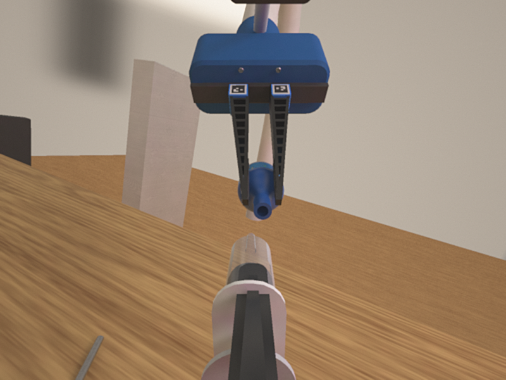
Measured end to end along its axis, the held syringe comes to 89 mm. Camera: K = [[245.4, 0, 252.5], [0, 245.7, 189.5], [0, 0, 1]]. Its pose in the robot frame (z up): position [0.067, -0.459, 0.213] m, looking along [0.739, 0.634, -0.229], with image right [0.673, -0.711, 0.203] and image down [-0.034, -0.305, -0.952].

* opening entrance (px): (262, 211)
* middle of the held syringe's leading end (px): (251, 236)
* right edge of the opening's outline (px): (268, 211)
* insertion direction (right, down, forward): [0.00, -0.30, 0.95]
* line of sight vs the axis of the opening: 23°
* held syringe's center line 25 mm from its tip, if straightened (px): (250, 260)
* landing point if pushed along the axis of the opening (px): (251, 230)
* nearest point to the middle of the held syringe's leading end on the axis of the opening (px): (263, 216)
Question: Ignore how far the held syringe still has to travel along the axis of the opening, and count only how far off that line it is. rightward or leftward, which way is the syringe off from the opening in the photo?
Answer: leftward
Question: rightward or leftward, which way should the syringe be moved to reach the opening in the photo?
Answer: rightward
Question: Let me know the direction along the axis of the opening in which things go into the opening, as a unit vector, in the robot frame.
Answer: [0.71, 0.70, 0.07]
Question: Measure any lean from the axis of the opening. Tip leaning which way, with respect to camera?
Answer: Away from the camera.
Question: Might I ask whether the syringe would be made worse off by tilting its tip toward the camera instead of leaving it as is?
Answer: No
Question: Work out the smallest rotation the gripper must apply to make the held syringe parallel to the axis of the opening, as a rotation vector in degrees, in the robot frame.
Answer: [2, -2, 0]
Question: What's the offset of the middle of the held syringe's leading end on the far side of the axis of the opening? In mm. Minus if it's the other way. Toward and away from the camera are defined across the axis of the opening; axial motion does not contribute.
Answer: +12.8
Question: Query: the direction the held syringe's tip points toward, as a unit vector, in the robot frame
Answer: [0.72, 0.69, 0.03]
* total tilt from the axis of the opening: 2°
